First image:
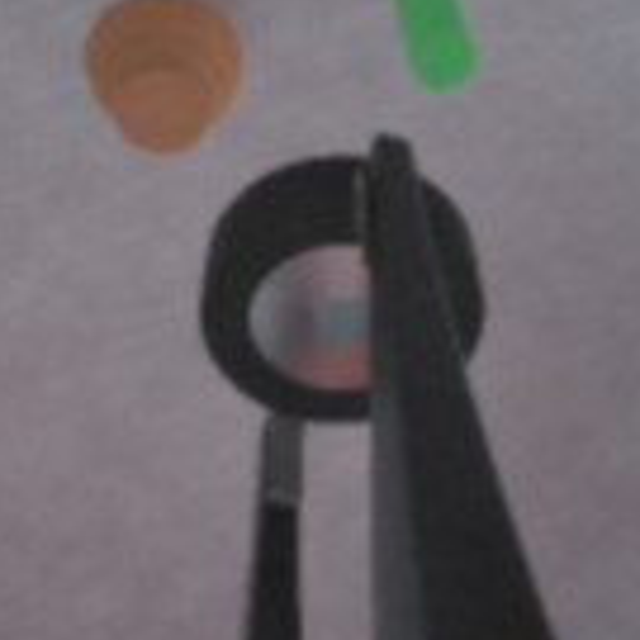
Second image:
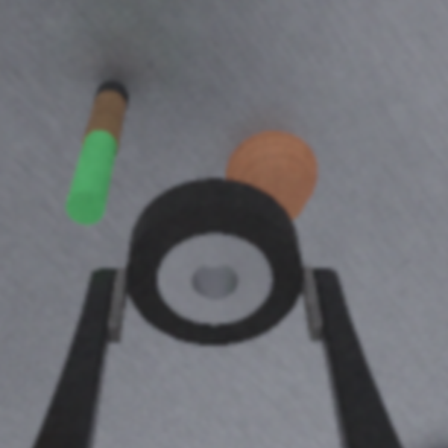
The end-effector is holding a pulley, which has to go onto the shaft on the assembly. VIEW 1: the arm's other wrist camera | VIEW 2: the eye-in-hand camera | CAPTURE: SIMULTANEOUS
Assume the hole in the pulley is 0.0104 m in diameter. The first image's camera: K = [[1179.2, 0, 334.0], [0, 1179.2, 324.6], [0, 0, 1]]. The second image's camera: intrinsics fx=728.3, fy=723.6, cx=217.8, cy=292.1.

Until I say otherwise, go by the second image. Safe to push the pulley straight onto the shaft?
No. Tilt the pulley's tail end 5° closer to the camera, pivoting on its leading end. Shift the pulley 31.4 mm left and 2.1 mm closer to the camera. Then push it straight on.
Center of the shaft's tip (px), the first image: [442, 60]
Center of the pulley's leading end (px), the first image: [340, 269]
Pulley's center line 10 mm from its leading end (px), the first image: [342, 311]
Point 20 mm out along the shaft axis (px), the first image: [466, 137]
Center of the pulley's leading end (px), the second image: [214, 249]
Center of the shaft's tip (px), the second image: [85, 208]
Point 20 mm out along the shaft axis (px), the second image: [75, 250]
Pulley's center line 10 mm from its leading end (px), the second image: [214, 275]
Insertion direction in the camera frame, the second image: [-0.04, -0.56, 0.83]
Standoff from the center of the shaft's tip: 10.8 mm
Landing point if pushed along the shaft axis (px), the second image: [212, 227]
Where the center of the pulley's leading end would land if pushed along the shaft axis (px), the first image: [334, 225]
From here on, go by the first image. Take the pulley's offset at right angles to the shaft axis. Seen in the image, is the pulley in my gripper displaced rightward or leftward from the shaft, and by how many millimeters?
Leftward, 20.3 mm
